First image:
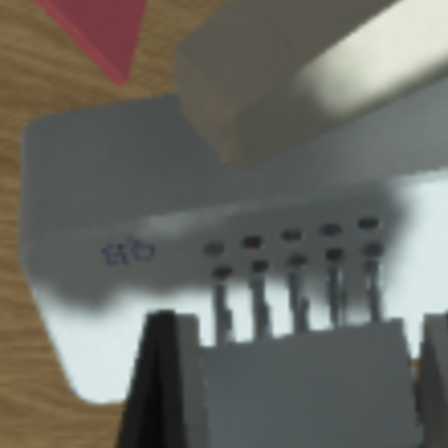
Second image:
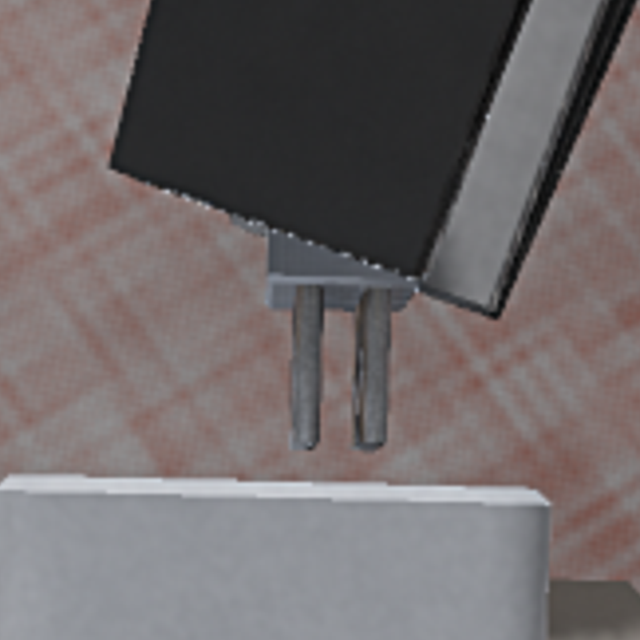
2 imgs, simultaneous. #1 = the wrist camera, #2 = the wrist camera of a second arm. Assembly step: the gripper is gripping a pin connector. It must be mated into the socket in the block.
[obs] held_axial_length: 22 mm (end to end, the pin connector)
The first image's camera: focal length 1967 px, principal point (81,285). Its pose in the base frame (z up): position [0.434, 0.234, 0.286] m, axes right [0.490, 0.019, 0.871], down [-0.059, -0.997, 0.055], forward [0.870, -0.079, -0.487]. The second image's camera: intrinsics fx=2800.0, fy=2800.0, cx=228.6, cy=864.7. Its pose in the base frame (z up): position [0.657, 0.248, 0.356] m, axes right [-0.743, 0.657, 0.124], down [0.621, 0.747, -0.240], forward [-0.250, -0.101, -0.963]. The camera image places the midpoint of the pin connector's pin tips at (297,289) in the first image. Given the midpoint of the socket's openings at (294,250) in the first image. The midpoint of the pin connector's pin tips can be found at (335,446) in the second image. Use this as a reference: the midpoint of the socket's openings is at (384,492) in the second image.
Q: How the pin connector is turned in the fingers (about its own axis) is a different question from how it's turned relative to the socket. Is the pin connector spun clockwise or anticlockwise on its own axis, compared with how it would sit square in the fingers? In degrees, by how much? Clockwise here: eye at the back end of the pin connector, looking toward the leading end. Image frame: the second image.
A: anticlockwise, 14°
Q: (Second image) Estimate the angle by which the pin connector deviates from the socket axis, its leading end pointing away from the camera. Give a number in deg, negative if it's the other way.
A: 0
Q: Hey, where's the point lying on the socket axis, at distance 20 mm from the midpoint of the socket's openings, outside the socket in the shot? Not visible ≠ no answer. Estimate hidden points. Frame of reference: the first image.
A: (310,428)
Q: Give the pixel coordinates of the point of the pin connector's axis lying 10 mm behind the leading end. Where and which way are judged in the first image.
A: (305,376)
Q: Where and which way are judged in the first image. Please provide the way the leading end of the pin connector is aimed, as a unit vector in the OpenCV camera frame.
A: [0.00, -0.77, 0.64]
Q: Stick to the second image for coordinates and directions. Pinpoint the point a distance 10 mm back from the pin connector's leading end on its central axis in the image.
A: (341,259)
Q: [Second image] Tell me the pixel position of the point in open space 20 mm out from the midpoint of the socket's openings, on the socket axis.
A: (396,116)
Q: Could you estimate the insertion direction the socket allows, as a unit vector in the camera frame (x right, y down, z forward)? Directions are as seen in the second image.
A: [-0.03, 0.99, 0.12]
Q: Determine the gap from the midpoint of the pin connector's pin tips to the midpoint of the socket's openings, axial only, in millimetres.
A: 2.4 mm
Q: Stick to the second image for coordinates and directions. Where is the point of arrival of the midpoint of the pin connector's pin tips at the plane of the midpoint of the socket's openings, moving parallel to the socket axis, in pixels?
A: (334,491)
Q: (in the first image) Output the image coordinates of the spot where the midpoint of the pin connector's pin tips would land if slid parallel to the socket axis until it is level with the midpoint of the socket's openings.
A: (295,269)
